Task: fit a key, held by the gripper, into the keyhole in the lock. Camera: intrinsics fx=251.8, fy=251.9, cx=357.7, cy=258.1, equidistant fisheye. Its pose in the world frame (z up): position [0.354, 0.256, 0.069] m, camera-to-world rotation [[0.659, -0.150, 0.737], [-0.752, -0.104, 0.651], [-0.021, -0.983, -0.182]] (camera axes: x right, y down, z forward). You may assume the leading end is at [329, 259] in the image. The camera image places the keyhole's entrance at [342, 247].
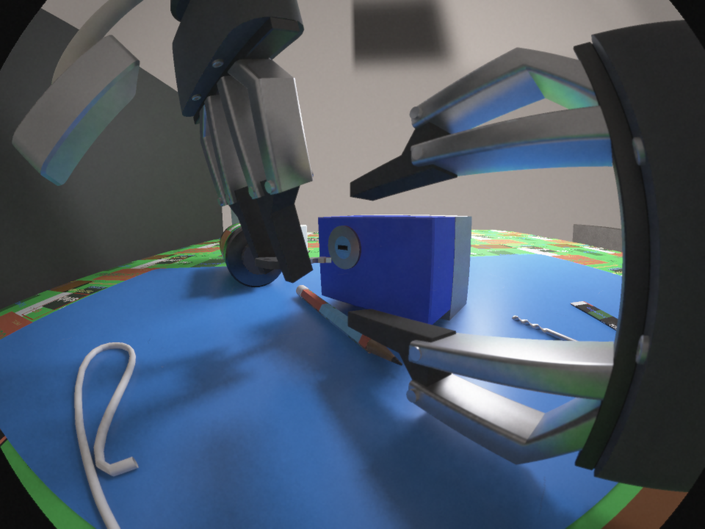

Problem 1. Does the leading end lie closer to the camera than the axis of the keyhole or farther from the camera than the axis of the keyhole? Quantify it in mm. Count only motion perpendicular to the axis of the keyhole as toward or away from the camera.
Farther, 2.2 mm
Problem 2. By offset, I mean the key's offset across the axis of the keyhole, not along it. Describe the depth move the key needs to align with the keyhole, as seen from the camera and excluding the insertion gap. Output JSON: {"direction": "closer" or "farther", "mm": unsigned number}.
{"direction": "closer", "mm": 2.2}
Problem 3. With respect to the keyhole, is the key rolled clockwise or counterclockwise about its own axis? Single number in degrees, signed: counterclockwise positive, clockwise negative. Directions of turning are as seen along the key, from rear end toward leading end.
0
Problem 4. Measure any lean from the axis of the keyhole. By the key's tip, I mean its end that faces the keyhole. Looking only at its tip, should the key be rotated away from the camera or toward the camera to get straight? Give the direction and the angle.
Toward the camera, 5°
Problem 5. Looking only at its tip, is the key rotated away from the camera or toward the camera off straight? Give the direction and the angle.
Away from the camera, 5°
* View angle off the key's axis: 44°
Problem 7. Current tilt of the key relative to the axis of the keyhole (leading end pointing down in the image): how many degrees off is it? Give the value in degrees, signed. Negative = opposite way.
6
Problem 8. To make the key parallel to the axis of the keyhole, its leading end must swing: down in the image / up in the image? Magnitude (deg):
Up, 6°
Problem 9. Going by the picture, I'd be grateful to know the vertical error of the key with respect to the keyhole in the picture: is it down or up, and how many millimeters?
Down, 5.8 mm
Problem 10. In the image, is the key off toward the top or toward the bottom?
Bottom
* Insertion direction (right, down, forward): [0.66, -0.15, 0.74]
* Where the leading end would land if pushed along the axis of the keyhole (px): [342, 256]
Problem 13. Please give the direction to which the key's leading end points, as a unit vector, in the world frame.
[0.99, 0.06, -0.12]
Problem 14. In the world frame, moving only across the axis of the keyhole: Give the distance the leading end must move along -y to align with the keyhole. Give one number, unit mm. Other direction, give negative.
0.9
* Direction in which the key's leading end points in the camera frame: [0.61, -0.04, 0.79]
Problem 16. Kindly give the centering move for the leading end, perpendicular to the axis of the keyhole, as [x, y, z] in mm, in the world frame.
[0.0, -0.9, 6.1]
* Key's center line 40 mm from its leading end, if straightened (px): [273, 271]
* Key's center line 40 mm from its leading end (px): [275, 262]
